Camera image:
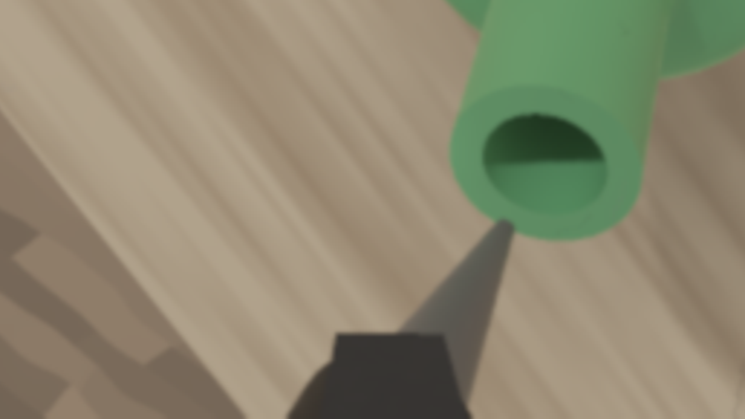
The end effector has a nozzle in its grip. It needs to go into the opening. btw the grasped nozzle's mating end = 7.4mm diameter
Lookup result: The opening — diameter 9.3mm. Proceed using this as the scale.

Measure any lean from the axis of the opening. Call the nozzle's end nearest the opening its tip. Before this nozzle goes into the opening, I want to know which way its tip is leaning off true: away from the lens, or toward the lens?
Away from the lens

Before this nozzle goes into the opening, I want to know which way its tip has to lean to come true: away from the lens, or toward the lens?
Toward the lens

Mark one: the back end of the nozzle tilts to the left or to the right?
left

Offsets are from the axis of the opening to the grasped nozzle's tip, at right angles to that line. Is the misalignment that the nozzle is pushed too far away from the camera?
No

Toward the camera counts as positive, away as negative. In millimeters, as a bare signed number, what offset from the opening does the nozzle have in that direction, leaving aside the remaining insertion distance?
2.5
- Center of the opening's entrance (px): (544, 164)
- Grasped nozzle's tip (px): (504, 228)
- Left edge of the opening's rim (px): (483, 147)
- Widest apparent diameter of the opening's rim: 128 px
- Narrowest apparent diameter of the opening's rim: 98 px
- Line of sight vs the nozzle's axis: 32°
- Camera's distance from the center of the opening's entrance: 15.2 cm
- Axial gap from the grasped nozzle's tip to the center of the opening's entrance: 10.3 mm
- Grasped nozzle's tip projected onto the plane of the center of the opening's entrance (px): (528, 132)
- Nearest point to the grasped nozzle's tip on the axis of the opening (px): (522, 262)
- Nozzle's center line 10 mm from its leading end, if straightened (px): (478, 335)
